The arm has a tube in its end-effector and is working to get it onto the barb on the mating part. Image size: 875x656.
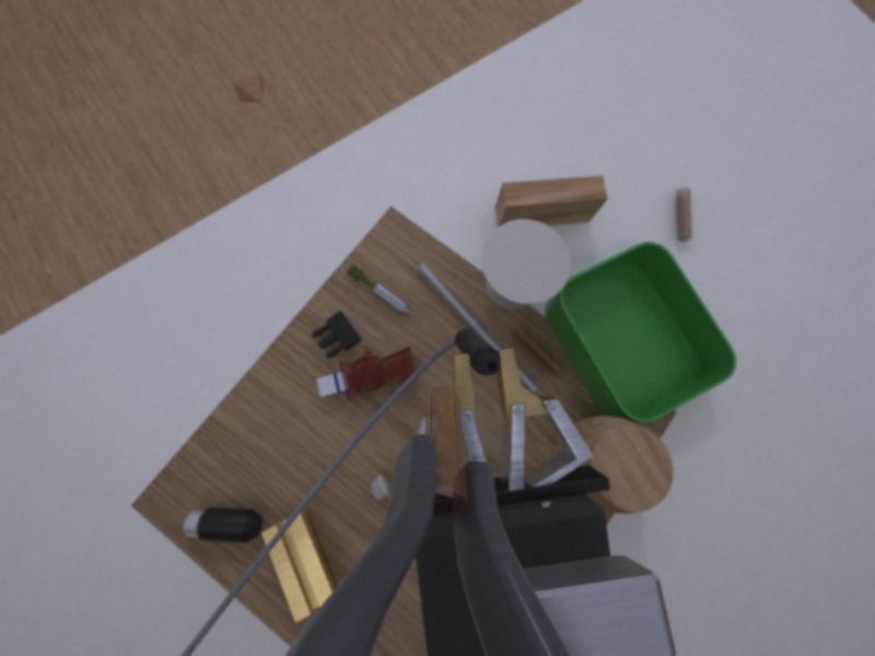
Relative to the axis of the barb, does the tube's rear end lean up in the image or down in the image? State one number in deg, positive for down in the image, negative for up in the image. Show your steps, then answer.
Leading end at [442, 399]
30 mm back along its center line: [444, 457]
If it were straight, that would be at [449, 424]
The difference has a component of 35.5 px down in the image
At about 3.15 px/mm, that's 35.5 / 3.15 = 11.3 mm
Its rear end leans asin(11.3 / 30) = 22° that way, so its leading end points up in the image
=> 22

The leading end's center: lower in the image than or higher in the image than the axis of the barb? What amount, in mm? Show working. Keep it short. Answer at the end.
Leading end at [442, 399], barb at [491, 366]
Gap along the axis ≈ 20.9 mm
Pushed straight on, it lands at [439, 386]
Its miss has a component of 19.3 px down in the image
Scale that way ≈ 2.36 px/mm
Offset = 19.3 / 2.36 = 8.2 mm
=> 8.2 mm lower

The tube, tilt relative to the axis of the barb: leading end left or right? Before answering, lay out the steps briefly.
Leading end at [442, 399]
30 mm back along its center line: [444, 457]
If it were straight, that would be at [449, 424]
The difference has a component of 4.8 px left
At about 3.24 px/mm, that's 4.8 / 3.24 = 1.5 mm
Its rear end leans asin(1.5 / 30) = 3° that way, so its leading end points right
=> right

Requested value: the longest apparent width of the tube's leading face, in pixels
33

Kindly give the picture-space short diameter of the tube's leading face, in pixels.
27

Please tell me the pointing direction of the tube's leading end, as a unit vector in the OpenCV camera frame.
[0.00, -0.46, 0.89]

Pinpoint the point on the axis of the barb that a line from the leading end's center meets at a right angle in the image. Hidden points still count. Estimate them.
[501, 377]
